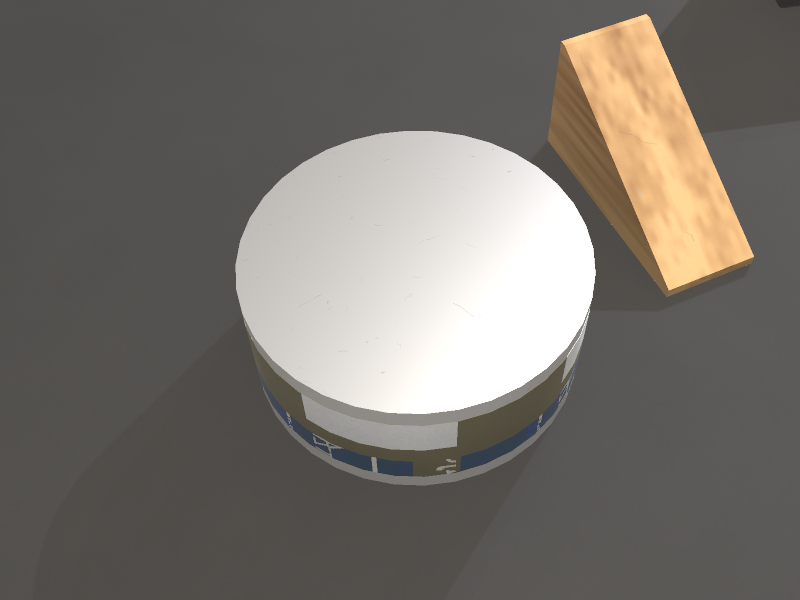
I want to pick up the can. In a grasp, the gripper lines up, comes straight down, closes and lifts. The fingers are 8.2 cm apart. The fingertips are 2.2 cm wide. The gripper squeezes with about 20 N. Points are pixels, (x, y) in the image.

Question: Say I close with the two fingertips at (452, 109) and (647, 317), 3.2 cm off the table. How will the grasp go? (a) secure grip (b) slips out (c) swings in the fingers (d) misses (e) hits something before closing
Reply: b
